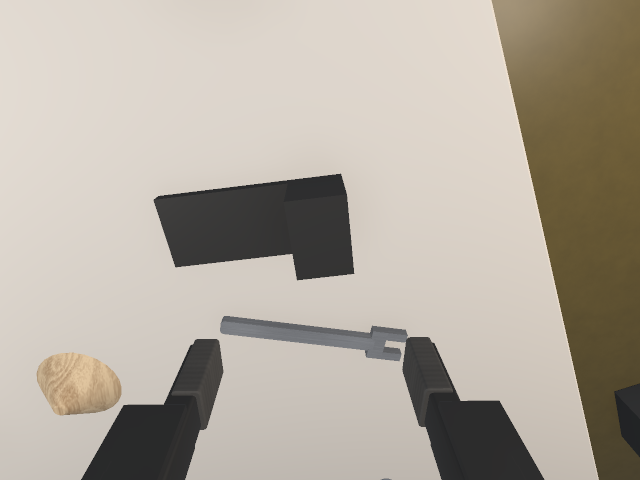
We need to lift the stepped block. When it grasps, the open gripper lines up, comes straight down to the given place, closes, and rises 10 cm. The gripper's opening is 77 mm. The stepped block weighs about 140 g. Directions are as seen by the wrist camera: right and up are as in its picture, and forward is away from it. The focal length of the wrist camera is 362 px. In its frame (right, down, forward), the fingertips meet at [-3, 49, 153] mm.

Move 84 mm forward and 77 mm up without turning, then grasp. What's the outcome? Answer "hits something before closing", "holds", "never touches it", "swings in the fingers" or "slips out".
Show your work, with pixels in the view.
Open fingertips: [256, 196] and [374, 196]
Their height above the table: 31 mm
Way in: clear.
The fingers overlap it by 19 mm from their tips.
Width at the pads: 39 mm
Once gripped, the pads press on it head-on.
Weight: about 140 g
Center of mass: [289, 224], 33 mm horizontally from the middle of where it's gripped
The pads can hold that.
Answer: holds

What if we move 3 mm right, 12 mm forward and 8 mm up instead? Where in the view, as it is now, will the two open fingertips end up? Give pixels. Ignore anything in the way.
[236, 329] and [405, 327]

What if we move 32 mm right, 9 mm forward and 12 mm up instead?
[299, 321] and [470, 320]

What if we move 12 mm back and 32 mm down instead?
[213, 449] and [410, 446]

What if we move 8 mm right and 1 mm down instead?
[239, 357] and [421, 355]

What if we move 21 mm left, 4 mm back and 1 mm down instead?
[168, 363] and [355, 361]

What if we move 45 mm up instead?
[221, 249] and [403, 249]

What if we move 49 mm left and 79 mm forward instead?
[177, 316] and [298, 315]
